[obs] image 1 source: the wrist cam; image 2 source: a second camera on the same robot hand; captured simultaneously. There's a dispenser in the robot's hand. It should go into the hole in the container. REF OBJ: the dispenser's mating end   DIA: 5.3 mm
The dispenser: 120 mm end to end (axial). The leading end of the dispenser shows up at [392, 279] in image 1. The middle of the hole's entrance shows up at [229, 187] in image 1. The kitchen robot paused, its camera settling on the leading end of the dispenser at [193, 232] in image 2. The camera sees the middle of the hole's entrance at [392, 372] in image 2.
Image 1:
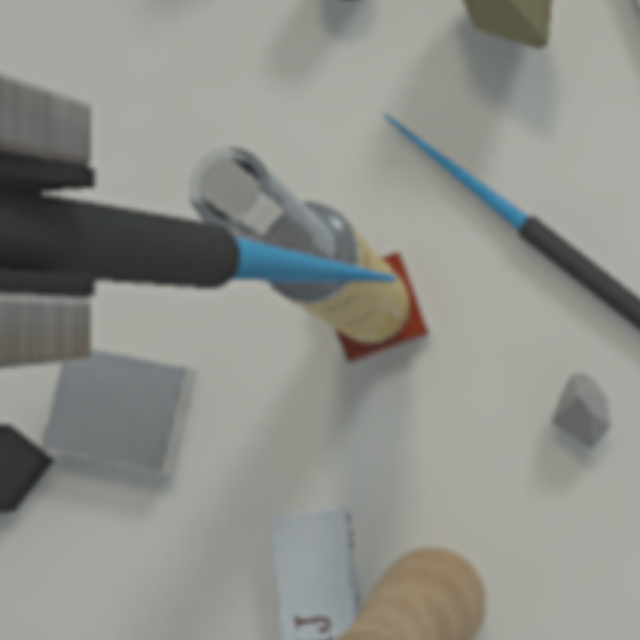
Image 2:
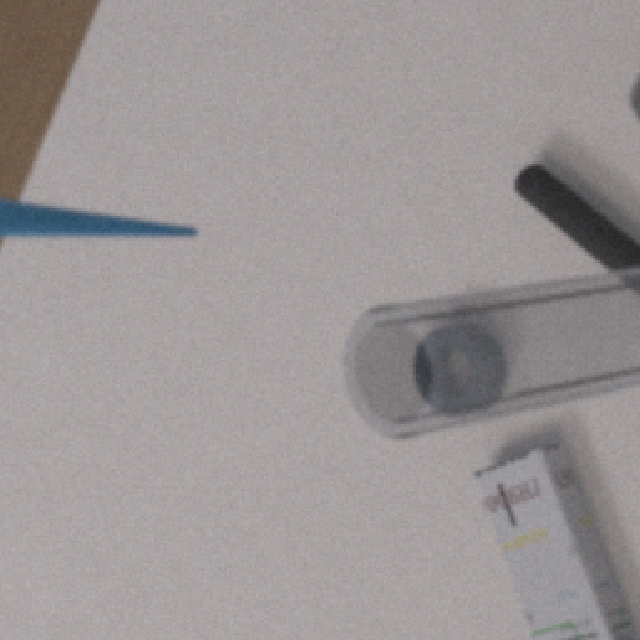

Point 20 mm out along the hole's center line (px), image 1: [189, 154]
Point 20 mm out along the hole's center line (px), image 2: [238, 400]
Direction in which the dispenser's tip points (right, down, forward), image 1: [0.32, -0.01, 0.95]
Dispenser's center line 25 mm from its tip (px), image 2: [42, 221]
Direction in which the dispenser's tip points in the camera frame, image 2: [0.64, -0.01, 0.77]

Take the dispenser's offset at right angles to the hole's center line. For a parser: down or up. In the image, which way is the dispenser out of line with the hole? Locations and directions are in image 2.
up
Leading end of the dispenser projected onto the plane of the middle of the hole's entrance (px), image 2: [203, 231]

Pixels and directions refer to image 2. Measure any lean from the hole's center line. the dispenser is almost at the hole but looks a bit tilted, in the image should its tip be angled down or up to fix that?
its tip should be angled up.

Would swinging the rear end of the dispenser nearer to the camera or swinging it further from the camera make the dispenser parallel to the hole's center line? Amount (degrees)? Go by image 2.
Further, 14.8°

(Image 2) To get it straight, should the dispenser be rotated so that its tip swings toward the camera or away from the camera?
Toward the camera
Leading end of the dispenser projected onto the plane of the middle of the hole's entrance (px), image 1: [394, 280]

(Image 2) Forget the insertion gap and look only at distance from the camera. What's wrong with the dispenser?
Too far from the camera.

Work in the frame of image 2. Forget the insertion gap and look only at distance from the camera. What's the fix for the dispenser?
Move it toward the camera.
